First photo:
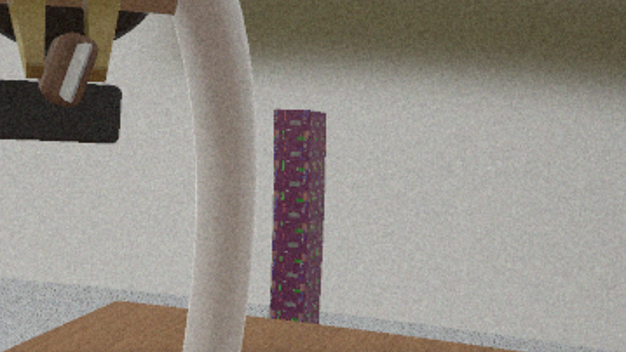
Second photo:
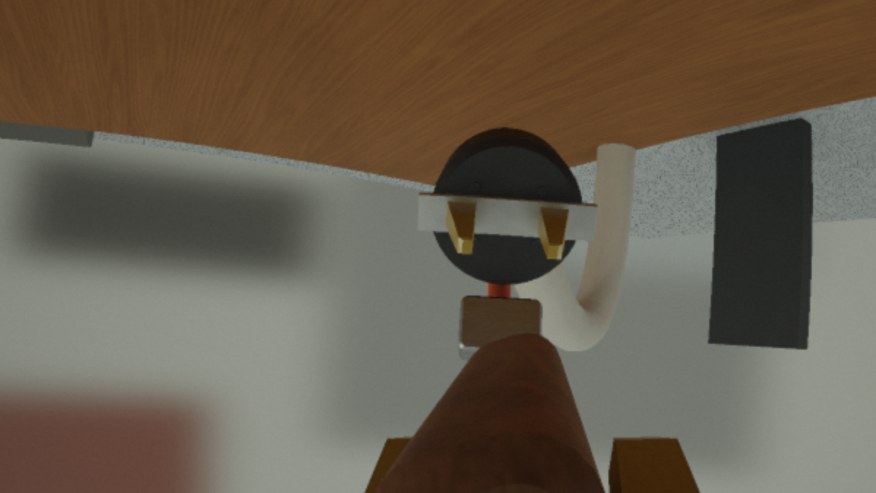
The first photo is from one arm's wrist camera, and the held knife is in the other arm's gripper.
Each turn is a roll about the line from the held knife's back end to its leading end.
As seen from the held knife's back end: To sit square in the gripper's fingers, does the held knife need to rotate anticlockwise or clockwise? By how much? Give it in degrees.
16 degrees clockwise
